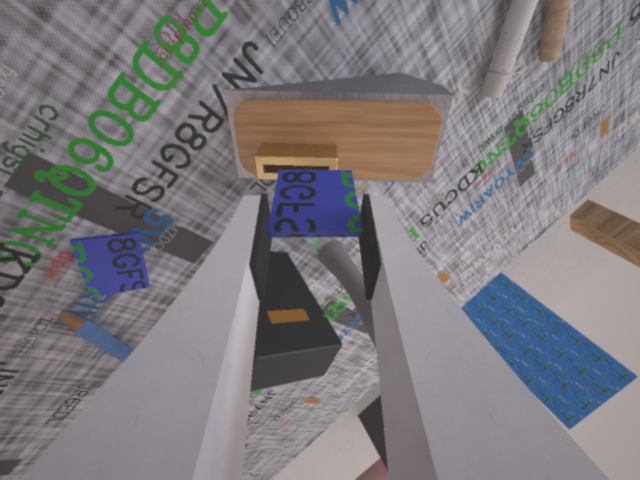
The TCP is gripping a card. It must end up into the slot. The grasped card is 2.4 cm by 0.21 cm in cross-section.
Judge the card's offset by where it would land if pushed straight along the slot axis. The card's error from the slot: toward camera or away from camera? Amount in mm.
Toward camera, 8 mm.
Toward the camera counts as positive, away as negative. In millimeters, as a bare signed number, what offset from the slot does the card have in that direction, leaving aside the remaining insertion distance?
8
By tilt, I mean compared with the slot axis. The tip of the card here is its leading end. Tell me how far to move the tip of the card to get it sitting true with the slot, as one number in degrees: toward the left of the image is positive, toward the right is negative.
-3°
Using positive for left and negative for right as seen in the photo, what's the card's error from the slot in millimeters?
-7 mm
